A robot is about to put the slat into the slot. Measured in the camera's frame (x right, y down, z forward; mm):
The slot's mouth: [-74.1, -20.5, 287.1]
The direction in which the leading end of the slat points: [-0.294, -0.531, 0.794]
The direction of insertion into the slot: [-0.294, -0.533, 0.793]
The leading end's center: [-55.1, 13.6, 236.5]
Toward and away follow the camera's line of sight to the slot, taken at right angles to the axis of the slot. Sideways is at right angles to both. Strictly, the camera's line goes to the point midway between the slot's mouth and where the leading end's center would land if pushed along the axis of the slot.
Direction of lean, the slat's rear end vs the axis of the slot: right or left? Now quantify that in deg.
0.0°

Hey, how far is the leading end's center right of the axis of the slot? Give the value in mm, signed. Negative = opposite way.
+0.2

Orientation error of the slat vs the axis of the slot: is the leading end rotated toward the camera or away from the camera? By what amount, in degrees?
away, 0.1°
